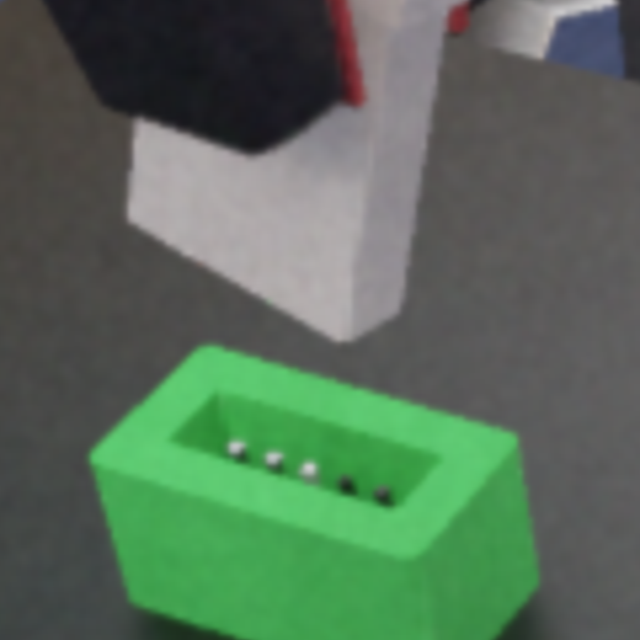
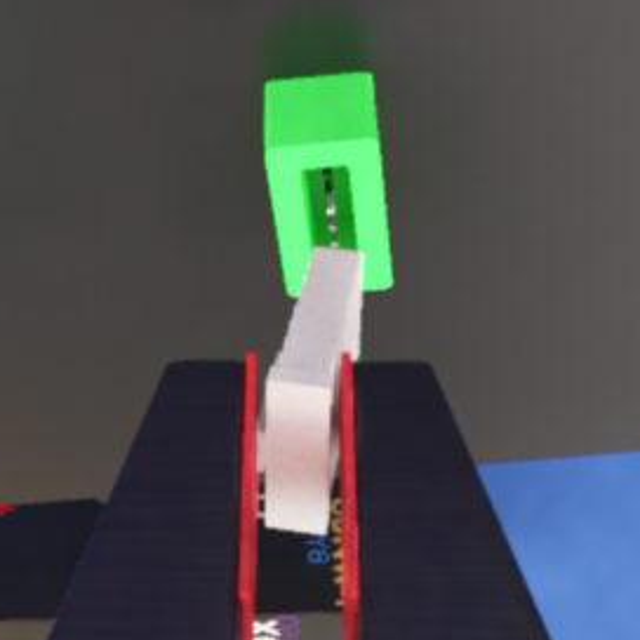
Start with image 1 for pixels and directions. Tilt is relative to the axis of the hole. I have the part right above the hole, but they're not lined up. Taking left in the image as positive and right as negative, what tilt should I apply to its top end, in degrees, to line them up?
16°

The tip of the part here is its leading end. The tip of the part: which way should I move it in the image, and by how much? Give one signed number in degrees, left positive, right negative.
-16°

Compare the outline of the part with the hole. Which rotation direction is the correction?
Counterclockwise

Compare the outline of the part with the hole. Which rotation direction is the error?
Clockwise
